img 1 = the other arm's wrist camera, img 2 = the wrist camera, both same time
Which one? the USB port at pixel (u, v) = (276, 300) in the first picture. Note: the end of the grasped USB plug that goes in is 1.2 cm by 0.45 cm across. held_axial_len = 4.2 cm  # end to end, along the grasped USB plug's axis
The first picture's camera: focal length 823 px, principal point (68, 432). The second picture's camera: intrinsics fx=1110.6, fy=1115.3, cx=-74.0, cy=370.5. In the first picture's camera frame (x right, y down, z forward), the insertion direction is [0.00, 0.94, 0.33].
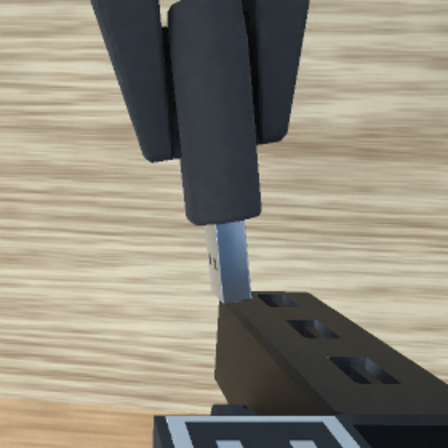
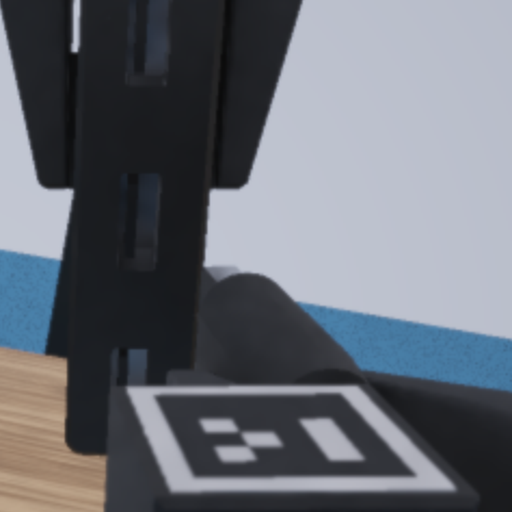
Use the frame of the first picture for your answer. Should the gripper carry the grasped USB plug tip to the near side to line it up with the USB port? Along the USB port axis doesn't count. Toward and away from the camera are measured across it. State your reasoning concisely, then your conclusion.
The first picture: tip at (230, 295), USB port at (276, 300)
The second picture: tip at (215, 311), USB port at (128, 392)
Let g be the gap along the axis, d the offset away from the first picture's camera, and s the offset to the right in the first picture
s ≈ -7.4 mm
In the first picture it looks 0.4 mm out along the axis: 0.99 g + 0.17 d = 0.4
In the second picture it looks -10.4 mm out along the axis: 0.36 g + 0.9 d - 0.23 s = -10.4
Solving: g = 2.9 mm, d = -14.6 mm
Final answer: No
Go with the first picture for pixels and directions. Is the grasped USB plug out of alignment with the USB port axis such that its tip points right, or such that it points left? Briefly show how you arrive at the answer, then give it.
Tip at (230, 295)
30 mm back along its center line: (210, 91)
If it were straight, that would be at (244, 88)
The difference has a component of 33.0 px left
At about 6.99 px/mm, that's 33.0 / 6.99 = 4.7 mm
Its tail end leans asin(4.7 / 30) = 9° that way, so its tip points right
Final answer: Right
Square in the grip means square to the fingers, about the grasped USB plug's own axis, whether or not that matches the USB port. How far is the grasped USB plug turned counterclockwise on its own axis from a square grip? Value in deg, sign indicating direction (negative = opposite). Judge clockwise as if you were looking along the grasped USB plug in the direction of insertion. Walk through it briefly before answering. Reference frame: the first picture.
Across its tip, its midline runs from (216, 297) to (245, 293)
Square in the fingers, that would run from (216, 297) to (245, 293)
So it's rolled about 0°
Final answer: 0
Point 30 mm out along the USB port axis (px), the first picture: (292, 114)
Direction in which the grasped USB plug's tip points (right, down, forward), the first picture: [0.16, 0.93, 0.32]
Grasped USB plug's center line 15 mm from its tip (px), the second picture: (246, 350)
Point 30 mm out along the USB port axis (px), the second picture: (128, 491)
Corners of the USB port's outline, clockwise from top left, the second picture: (112, 348), (150, 349), (145, 436), (107, 434)
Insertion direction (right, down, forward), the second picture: [0.17, -0.34, 0.92]
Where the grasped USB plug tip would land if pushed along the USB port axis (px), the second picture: (213, 304)
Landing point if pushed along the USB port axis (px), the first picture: (229, 314)
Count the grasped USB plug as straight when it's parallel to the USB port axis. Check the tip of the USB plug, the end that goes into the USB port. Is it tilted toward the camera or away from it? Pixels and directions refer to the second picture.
Toward the camera
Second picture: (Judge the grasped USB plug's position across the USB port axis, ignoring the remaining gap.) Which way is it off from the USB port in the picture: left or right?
Right
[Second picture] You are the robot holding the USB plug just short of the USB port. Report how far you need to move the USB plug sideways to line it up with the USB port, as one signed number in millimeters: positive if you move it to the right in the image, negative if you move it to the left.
-12.1 mm
